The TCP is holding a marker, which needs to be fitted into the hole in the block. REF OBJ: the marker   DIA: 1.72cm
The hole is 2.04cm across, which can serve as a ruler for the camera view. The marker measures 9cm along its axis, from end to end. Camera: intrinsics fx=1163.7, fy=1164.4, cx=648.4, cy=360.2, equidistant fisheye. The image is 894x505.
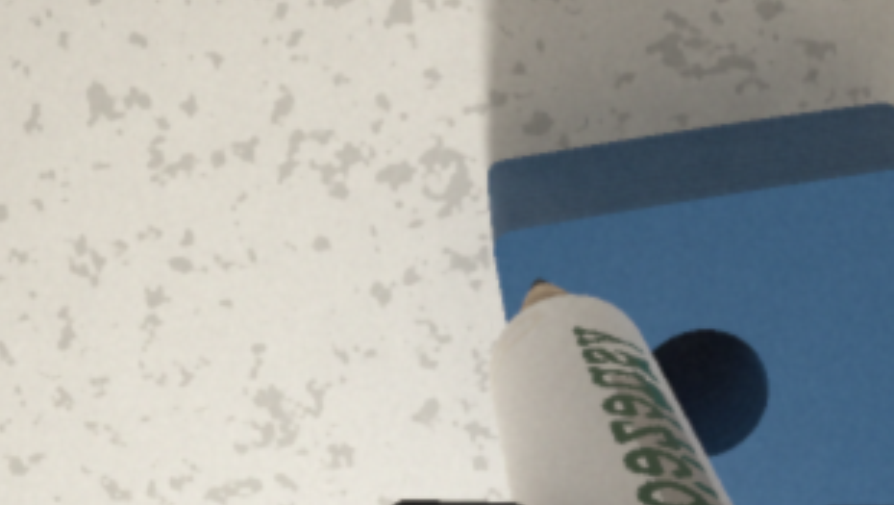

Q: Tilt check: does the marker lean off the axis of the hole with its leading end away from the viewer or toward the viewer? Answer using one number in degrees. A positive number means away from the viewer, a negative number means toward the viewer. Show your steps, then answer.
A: Leading end at (539, 284)
50 mm back along its center line: (597, 453)
If it were straight, that would be at (574, 447)
The difference has a component of 14.7 px away from the viewer
At about 9.98 px/mm, that's 14.7 / 9.98 = 1.5 mm
Its rear end leans asin(1.5 / 50) = 2° that way, so its leading end points toward the viewer
Answer: -2
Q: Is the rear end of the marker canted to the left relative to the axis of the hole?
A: No
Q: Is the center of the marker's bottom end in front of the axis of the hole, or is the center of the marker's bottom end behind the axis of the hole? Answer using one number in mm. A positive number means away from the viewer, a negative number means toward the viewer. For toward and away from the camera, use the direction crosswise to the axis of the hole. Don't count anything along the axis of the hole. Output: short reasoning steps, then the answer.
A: Leading end at (539, 284), hole at (700, 395)
Gap along the axis ≈ 7.9 mm
Pushed straight in, it lands at (535, 267)
Its miss has a component of 179.3 px toward the viewer
Scale that way ≈ 6.66 px/mm
Offset = 179.3 / 6.66 = 26.9 mm
Answer: -26.9
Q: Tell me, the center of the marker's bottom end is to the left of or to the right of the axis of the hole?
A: Left
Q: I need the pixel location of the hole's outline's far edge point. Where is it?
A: (722, 453)
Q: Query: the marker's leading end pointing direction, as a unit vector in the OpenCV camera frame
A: [-0.19, -0.37, 0.91]
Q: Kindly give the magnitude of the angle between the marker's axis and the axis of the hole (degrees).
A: 3°
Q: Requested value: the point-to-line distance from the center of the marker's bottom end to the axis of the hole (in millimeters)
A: 30.9 mm
